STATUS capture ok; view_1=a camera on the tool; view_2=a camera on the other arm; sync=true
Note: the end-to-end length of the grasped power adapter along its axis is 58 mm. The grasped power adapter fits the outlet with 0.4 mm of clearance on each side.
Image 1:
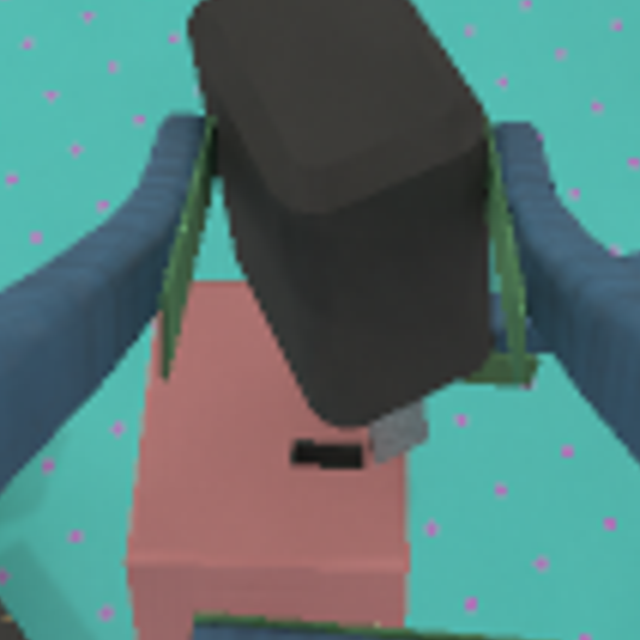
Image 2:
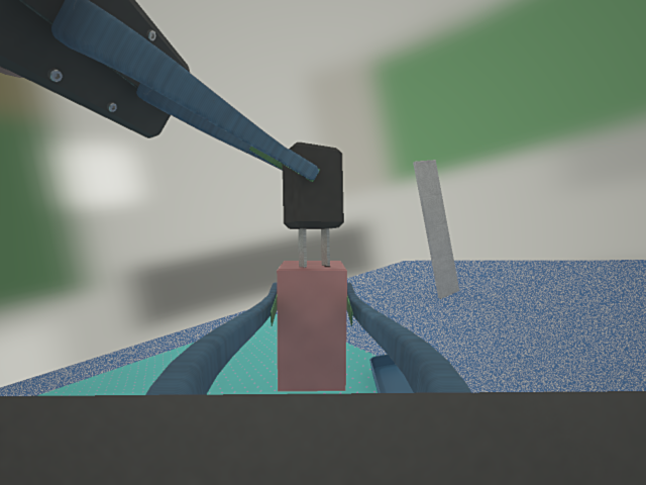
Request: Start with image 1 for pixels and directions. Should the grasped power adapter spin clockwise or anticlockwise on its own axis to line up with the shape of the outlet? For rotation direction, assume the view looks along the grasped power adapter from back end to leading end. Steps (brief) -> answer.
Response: Across its leading end, its midline runs from (348, 413) to (400, 388)
Matched to the outlet, that would run from (345, 401) to (403, 400)
So it's rolled about 26° anticlockwise
Answer: Clockwise
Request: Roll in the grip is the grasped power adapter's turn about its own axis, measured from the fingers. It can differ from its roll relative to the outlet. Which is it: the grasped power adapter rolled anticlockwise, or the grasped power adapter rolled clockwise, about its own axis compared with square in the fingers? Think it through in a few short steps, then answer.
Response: Across its leading end, its midline runs from (348, 413) to (400, 388)
Square in the fingers, that would run from (345, 401) to (403, 400)
So it's rolled about 26° anticlockwise
Answer: Anticlockwise
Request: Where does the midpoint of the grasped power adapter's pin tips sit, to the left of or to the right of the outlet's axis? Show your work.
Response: Leading end at (374, 401), outlet at (329, 400)
Gap along the axis ≈ 0.5 mm
Pushed straight in, it lands at (374, 403)
Its miss has a component of 44.8 px to the right
Scale that way ≈ 9.06 px/mm
Offset = 44.8 / 9.06 = 4.9 mm
Answer: Right
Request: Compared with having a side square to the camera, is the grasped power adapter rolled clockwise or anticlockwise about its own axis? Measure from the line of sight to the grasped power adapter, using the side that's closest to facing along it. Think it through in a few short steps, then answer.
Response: Across its leading end, its midline runs from (348, 413) to (400, 388)
Square to the camera, that would run from (346, 405) to (402, 396)
So it's rolled about 19° anticlockwise
Answer: Anticlockwise
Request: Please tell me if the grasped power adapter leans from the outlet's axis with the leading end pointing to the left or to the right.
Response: Right
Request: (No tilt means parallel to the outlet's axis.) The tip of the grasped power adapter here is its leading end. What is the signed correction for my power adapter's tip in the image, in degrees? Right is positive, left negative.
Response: -5°
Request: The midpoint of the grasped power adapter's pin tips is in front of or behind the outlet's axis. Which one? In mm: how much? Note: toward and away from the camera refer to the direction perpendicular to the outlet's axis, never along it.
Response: In front, 0.2 mm
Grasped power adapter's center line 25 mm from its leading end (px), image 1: (357, 270)
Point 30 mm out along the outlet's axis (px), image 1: (330, 234)
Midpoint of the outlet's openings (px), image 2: (314, 266)
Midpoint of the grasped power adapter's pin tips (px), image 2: (314, 266)
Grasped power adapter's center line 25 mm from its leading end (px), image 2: (313, 216)
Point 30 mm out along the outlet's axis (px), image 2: (315, 207)
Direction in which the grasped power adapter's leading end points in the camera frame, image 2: [0.02, 1.00, -0.02]
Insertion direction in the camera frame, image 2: [0.00, 1.00, 0.07]
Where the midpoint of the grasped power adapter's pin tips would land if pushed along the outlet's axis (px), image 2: (314, 267)
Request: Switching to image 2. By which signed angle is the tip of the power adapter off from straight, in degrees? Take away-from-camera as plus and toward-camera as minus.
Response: -5°
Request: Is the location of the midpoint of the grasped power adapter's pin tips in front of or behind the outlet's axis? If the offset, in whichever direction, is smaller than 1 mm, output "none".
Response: In front
